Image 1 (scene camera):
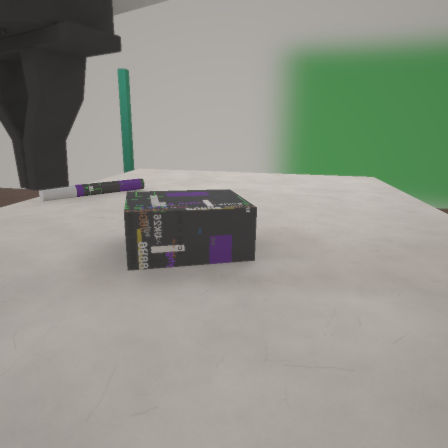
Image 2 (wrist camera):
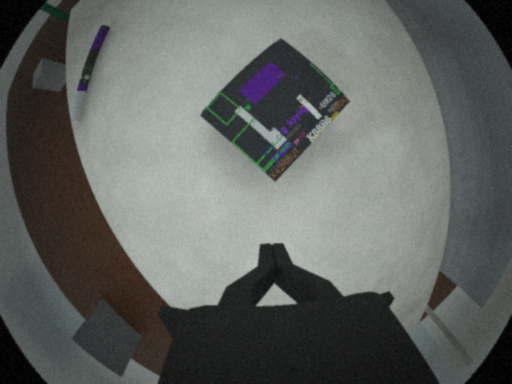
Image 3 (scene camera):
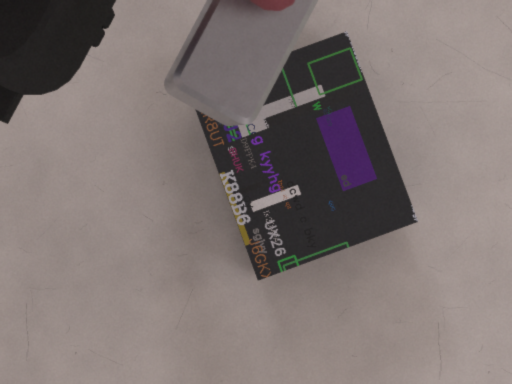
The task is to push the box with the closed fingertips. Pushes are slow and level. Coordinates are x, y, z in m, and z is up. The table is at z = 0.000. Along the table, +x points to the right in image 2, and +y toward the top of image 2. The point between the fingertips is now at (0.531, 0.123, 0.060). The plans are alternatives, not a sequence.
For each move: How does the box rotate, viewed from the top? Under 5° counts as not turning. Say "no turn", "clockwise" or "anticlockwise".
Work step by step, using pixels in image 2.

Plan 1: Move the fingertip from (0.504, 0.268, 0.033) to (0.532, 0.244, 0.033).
Center of mass: (275, 108)
Path: (234, 52) to (270, 79)
Looking along the push, its line passes 0.011 m left of the center of mass.
Pushing on the left turns it clockwise.
Answer: clockwise

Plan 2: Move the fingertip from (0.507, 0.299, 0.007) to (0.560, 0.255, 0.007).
Center of mass: (275, 108)
Path: (240, 40) to (299, 81)
Looking along the push, its line passes 0.039 m left of the center of mass.
Pushing on the left turns it clockwise.
Answer: clockwise
